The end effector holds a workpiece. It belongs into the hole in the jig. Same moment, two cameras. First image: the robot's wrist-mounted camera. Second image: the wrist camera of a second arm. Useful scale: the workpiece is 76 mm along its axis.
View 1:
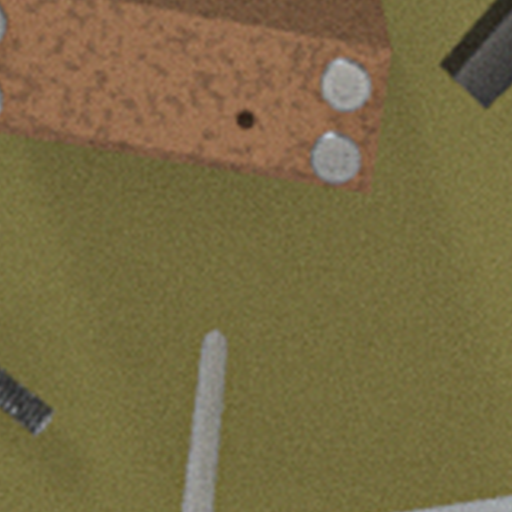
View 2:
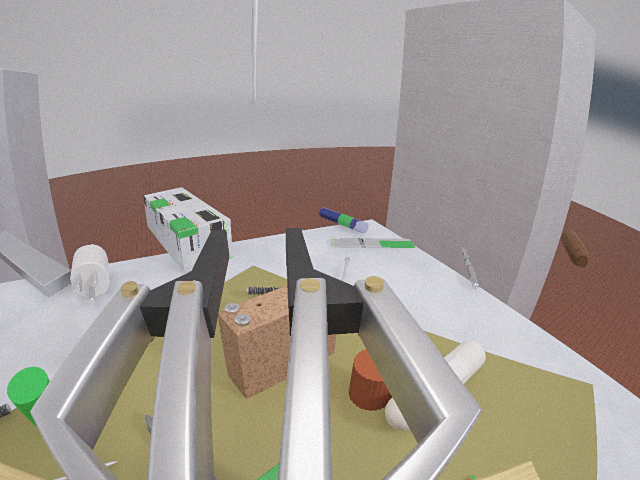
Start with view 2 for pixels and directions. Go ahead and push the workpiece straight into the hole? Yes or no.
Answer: Yes. It's lined up and straight, so slide it straight in.
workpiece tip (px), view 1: (216, 331)
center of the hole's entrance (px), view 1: (245, 121)
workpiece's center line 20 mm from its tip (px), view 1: (207, 419)
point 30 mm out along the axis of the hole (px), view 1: (236, 178)
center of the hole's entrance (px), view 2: (258, 304)
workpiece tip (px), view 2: (254, 105)
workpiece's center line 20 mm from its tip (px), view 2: (254, 50)
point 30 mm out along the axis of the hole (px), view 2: (255, 244)
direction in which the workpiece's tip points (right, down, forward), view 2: [-0.02, 0.91, 0.42]
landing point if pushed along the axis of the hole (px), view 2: (258, 304)
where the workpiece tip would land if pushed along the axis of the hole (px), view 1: (247, 118)
